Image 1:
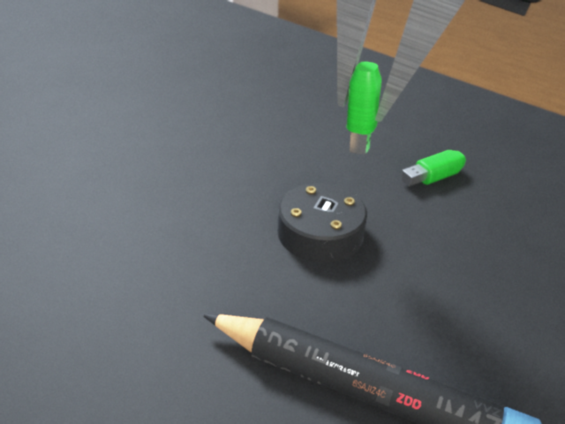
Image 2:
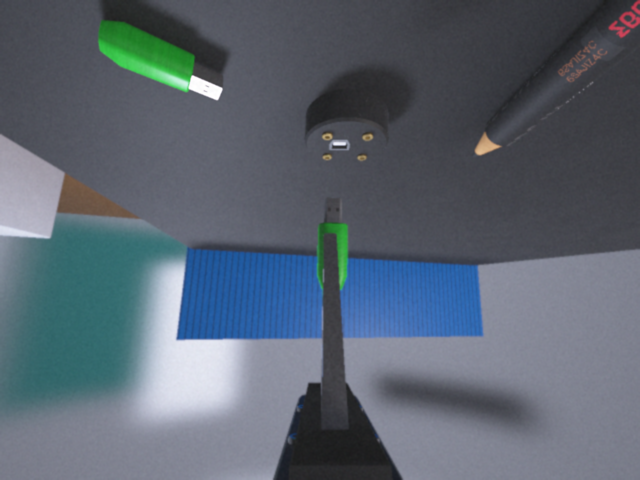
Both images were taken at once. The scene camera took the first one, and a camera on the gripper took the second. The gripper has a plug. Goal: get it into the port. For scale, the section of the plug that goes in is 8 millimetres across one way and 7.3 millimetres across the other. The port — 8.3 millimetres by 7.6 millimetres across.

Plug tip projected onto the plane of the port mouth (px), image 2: (334, 131)
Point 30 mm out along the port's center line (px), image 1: (331, 154)
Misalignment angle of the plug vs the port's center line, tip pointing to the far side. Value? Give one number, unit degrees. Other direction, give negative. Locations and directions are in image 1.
-1
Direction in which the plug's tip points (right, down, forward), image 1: [0.01, 0.78, 0.62]
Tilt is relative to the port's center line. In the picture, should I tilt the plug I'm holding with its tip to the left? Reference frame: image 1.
Yes
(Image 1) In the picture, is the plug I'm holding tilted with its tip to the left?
No
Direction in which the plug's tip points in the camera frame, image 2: [0.03, -0.99, 0.13]
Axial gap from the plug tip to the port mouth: 34.7 mm
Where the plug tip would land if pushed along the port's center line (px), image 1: (351, 208)
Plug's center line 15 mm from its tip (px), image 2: (332, 231)
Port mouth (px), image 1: (326, 204)
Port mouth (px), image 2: (339, 145)
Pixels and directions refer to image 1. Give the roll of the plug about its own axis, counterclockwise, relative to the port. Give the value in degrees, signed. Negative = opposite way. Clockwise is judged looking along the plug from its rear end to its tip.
-1
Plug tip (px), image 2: (333, 199)
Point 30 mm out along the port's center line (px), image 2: (338, 198)
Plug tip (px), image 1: (359, 149)
